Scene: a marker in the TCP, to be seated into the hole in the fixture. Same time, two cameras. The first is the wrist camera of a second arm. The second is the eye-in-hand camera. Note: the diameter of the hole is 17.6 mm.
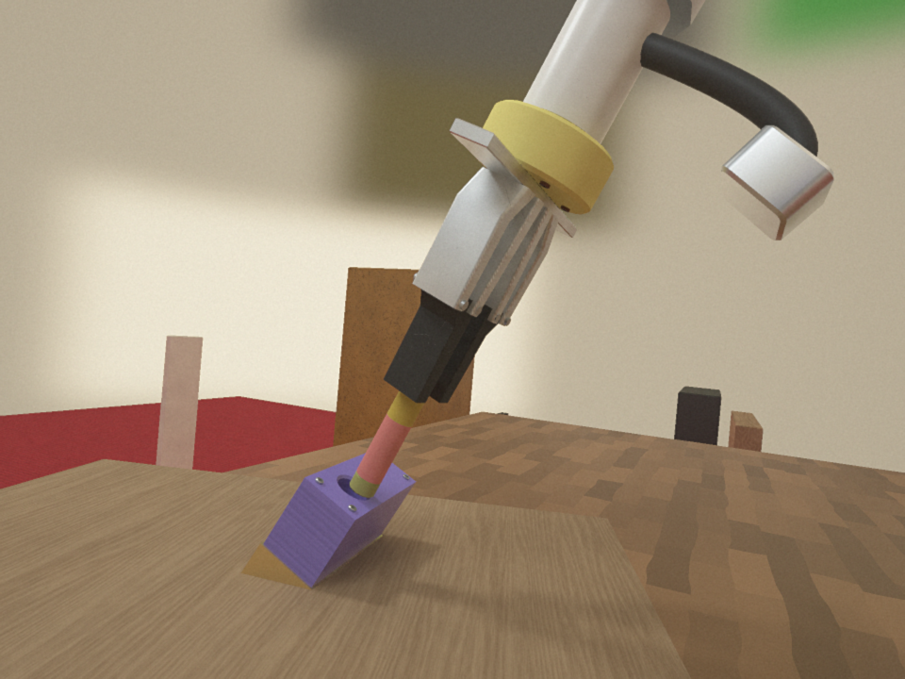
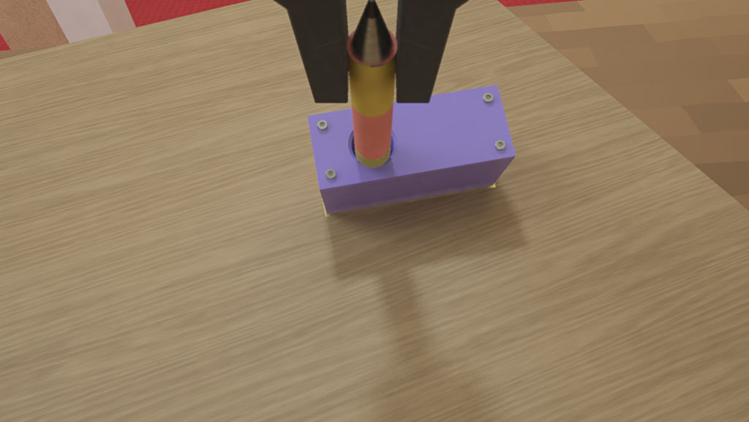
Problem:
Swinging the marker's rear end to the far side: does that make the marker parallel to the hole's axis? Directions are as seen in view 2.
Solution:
No
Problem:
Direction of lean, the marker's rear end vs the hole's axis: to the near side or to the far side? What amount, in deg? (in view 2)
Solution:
Far side, 4°
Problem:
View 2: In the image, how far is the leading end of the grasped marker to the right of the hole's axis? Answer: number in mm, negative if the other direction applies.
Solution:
0.1
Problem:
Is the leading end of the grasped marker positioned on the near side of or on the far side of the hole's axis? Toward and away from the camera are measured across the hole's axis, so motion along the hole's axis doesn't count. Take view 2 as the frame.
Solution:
Near side
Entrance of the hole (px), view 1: (354, 487)
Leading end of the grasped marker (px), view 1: (361, 490)
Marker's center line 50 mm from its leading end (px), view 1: (406, 406)
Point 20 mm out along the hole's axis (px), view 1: (374, 456)
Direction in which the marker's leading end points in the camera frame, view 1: [-0.47, 0.87, 0.13]
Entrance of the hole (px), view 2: (372, 143)
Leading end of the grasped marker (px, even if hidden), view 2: (372, 152)
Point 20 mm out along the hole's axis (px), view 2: (373, 123)
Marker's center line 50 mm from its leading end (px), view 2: (372, 85)
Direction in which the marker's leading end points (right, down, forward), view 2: [0.00, 0.32, 0.95]
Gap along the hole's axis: 1.5 mm
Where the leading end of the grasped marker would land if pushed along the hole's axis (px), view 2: (372, 153)
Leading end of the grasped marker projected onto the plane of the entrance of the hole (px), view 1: (359, 493)
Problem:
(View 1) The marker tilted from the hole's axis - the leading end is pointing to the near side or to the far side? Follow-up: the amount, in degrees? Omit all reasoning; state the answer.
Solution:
Near side, 1°
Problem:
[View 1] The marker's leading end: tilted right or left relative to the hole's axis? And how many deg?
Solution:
Right, 4°
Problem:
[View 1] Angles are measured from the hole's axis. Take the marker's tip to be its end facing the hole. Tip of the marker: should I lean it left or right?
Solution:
Left.
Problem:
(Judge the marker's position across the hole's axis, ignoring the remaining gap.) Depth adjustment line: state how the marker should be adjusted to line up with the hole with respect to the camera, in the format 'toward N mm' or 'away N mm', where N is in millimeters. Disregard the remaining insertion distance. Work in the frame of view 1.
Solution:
away 1.9 mm
